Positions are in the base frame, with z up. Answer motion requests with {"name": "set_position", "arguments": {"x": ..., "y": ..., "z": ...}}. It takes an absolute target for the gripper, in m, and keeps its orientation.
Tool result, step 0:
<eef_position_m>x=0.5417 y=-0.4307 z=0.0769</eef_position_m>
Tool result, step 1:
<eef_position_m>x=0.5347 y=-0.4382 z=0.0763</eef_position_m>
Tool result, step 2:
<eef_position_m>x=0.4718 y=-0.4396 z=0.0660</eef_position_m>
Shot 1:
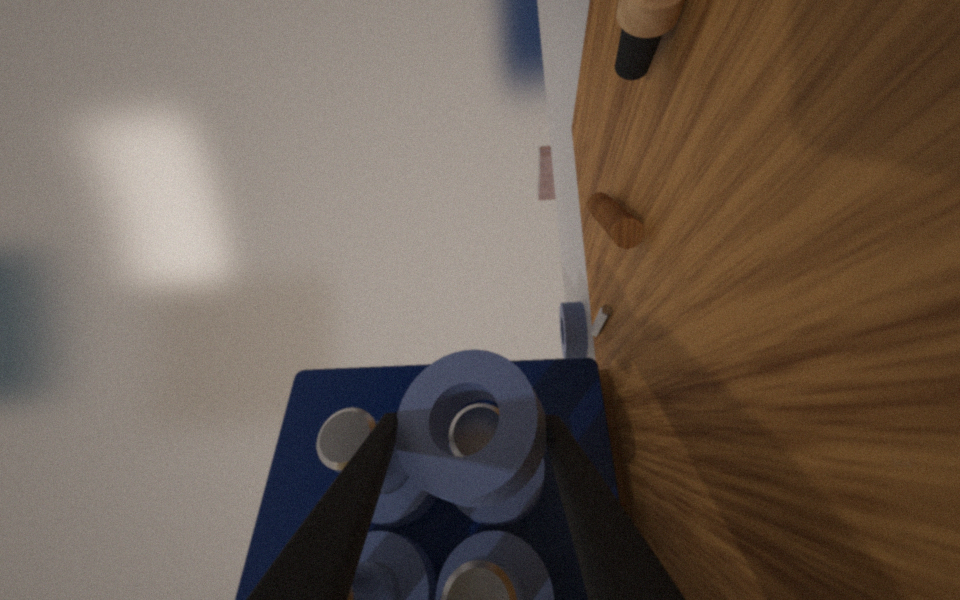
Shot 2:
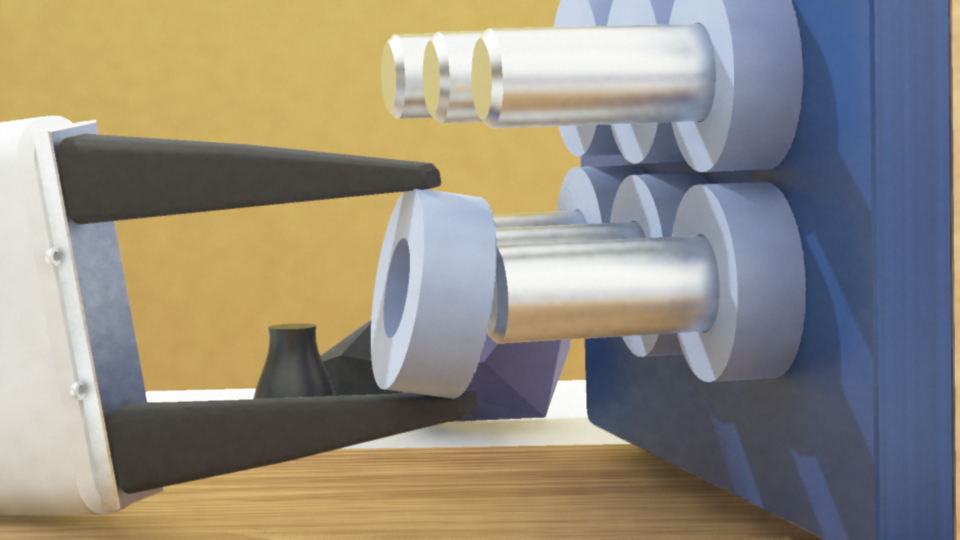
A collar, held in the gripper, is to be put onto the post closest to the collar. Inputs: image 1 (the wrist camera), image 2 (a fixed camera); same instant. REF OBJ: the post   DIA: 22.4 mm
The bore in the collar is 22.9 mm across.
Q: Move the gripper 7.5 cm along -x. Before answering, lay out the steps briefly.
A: Now at x=0.4718 y=-0.4396 z=0.0660
Move by x=-0.0750 y=0.0000 z=0.0000
x: 0.4718 - 0.0750 = 0.3968
y: -0.4396 + 0.0000 = -0.4396
z: 0.0660 + 0.0000 = 0.0660
So: {"name": "set_position", "arguments": {"x": 0.3968, "y": -0.4396, "z": 0.0660}}

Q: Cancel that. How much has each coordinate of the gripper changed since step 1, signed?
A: x=-0.0629 y=-0.0014 z=-0.0103
